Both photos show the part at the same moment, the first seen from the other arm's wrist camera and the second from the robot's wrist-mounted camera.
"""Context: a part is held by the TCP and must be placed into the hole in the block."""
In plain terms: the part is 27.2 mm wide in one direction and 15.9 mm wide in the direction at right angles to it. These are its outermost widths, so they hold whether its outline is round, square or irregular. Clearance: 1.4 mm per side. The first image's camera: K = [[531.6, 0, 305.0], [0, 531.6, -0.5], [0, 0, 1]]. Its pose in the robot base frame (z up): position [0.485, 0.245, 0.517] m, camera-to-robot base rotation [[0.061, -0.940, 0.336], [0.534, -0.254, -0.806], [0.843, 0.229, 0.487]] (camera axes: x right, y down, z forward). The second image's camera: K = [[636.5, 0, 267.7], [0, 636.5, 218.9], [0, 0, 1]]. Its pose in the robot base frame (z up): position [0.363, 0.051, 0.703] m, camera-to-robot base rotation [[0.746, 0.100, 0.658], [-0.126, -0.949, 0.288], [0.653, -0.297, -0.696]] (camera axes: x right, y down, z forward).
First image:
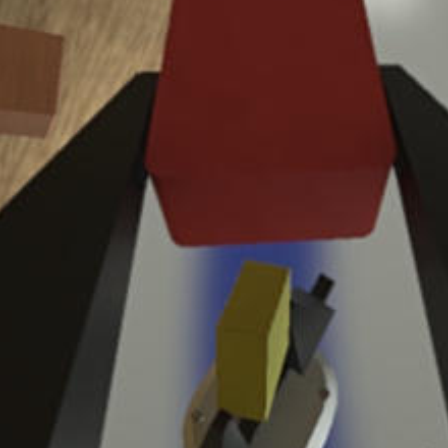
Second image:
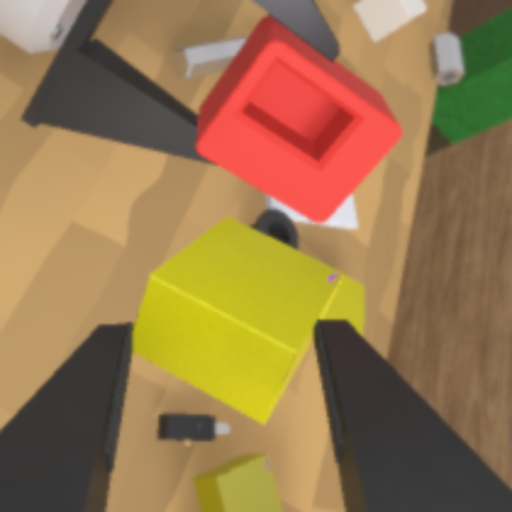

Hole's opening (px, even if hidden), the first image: (298, 150)
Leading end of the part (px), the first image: (255, 294)
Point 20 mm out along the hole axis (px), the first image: (296, 191)
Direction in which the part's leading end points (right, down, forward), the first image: [0.04, -0.96, -0.29]
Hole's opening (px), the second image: (299, 117)
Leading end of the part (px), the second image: (272, 275)
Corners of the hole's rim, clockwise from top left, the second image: (277, 65), (356, 119), (318, 164), (241, 114)
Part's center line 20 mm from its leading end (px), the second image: (237, 315)
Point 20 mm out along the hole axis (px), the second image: (307, 145)
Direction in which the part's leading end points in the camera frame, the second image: [0.33, -0.29, 0.90]
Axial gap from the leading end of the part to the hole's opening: 7.1 cm
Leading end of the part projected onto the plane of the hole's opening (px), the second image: (256, 135)
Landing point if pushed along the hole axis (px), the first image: (245, 183)
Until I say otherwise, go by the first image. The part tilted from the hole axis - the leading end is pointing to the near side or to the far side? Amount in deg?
Far side, 27°
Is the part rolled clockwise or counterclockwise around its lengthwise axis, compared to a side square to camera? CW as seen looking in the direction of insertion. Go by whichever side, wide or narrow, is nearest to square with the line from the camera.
Counterclockwise
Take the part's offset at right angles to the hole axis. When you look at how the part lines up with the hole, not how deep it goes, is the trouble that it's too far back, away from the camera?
No
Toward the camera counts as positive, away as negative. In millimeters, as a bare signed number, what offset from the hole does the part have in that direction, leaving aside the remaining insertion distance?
7
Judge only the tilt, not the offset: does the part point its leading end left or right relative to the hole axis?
Right
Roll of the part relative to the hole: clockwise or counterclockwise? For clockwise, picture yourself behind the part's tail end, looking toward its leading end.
Counterclockwise
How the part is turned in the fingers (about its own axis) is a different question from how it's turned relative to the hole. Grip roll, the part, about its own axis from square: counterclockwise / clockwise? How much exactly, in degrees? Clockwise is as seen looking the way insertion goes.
Clockwise, 20°
